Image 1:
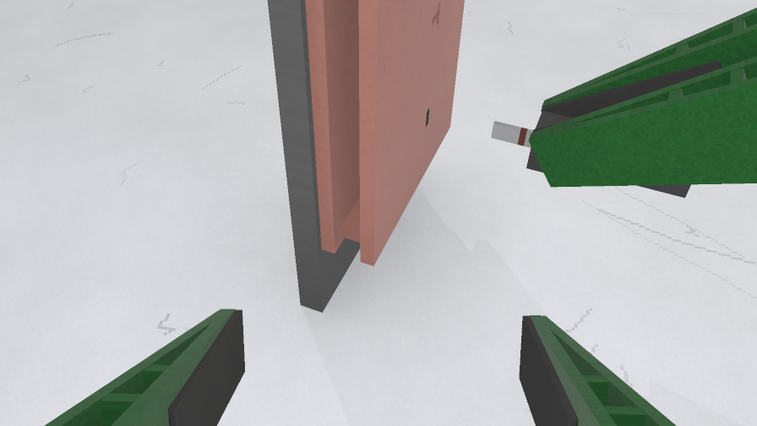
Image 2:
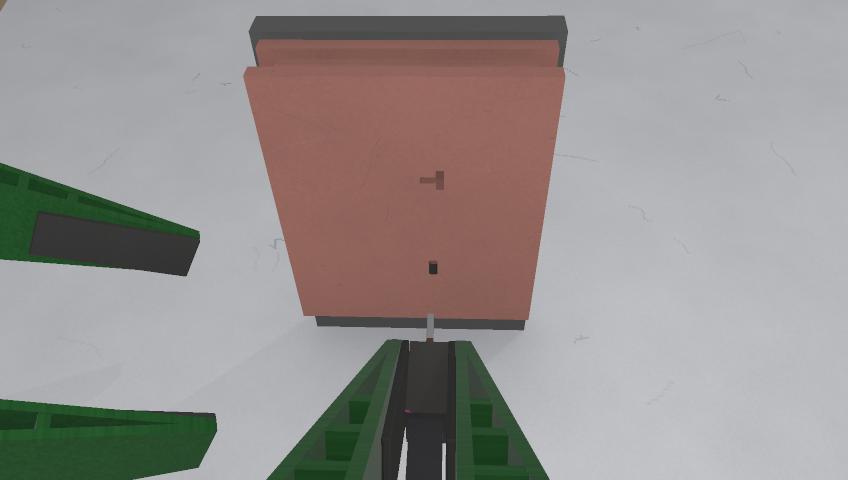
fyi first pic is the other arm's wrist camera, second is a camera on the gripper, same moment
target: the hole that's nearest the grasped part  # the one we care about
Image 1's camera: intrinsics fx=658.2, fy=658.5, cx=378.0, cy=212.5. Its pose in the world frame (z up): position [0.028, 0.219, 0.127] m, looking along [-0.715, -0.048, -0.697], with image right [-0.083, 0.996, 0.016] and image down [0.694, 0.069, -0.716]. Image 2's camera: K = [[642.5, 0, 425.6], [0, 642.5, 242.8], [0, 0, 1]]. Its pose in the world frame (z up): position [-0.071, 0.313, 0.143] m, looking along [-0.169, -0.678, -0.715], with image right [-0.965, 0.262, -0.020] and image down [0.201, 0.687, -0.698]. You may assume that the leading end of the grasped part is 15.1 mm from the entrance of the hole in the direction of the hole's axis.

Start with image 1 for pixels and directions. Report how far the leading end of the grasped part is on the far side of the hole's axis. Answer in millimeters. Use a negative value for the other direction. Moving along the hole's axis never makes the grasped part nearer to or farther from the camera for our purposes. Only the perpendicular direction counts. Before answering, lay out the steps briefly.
Image 1: leading end at (492, 129), hole at (427, 117)
Image 2: leading end at (430, 319), hole at (433, 267)
Let g be the gap along the axis, d the offset away from image 1's camera, and s the offset downward in image 1
s ≈ -1.0 mm
In image 1 it looks 14.6 mm out along the axis: 0.97 g + 0.23 d = 14.6
In image 2 it looks 0.0 mm across the axis (right is positive): 0.83 d - 0.56 s = 0.0
Solving: g = 15.2 mm, d = -0.7 mm
Answer: -0.7

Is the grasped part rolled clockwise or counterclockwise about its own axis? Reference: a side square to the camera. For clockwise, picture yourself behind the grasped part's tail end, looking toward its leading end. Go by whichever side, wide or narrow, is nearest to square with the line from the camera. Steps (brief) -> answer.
Across its leading end, its midline runs from (491, 136) to (494, 122)
Square to the camera, that would run from (490, 138) to (495, 120)
So it's rolled about 35° counterclockwise
Answer: Counterclockwise

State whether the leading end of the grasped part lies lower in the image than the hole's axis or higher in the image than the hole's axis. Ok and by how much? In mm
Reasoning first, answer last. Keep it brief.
Leading end at (492, 129), hole at (427, 117)
Gap along the axis ≈ 15.1 mm
Pushed straight in, it lands at (427, 113)
Its miss has a component of 4.4 px up in the image
Scale that way ≈ 4.47 px/mm
Offset = 4.4 / 4.47 = 1.0 mm
Answer: Higher, 1.0 mm

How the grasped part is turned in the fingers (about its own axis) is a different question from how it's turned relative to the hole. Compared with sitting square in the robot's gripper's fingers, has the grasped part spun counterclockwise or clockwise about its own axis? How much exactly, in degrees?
Clockwise, 1°
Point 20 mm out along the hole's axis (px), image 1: (513, 139)
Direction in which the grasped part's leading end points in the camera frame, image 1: [-0.93, -0.27, 0.26]
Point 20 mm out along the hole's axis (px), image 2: (429, 342)
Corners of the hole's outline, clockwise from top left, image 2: (428, 260), (437, 260), (437, 274), (429, 274)
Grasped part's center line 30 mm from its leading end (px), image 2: (424, 461)
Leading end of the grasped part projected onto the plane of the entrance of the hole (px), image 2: (433, 263)
